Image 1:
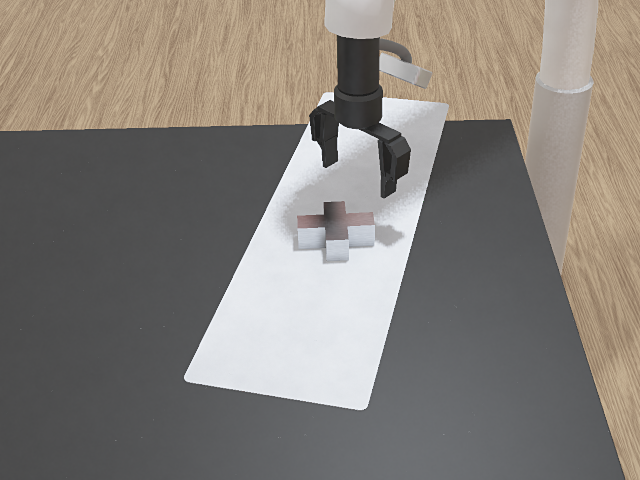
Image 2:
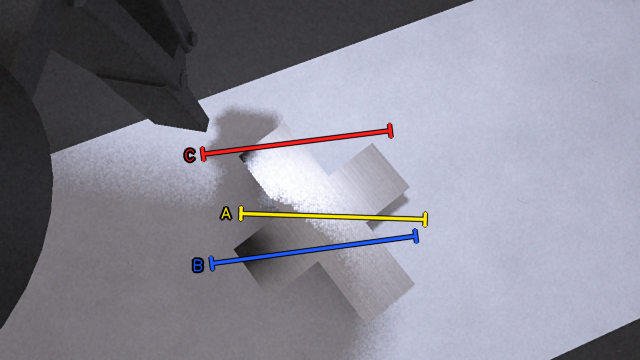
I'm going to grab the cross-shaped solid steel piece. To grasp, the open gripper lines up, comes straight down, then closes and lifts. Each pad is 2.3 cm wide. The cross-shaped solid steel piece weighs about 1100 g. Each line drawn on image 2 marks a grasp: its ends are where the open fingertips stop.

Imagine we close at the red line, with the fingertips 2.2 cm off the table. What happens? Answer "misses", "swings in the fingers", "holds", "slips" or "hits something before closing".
slips
